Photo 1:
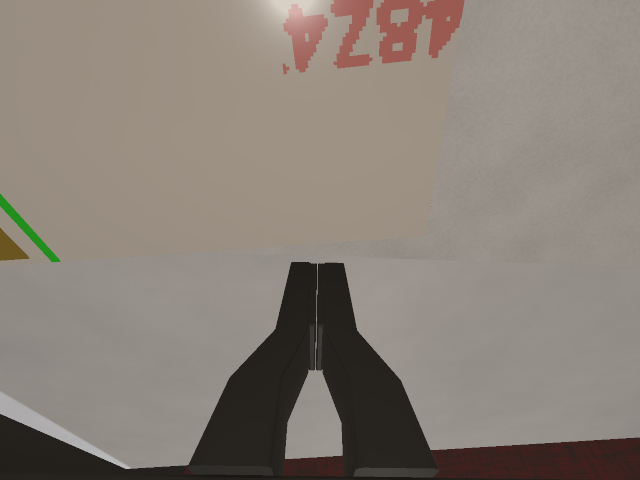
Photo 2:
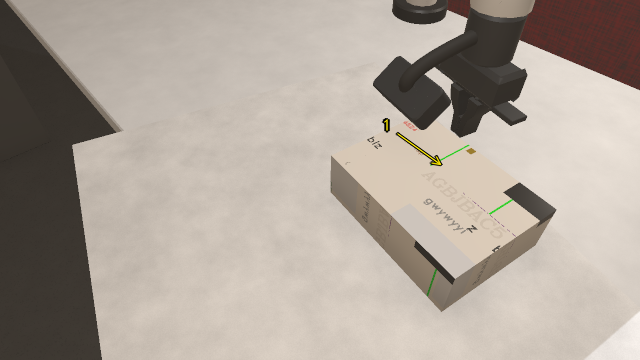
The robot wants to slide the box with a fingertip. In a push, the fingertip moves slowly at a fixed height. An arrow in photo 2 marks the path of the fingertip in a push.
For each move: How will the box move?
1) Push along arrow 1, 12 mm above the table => It slides, and turns clockwise by about 20° (seen from above).
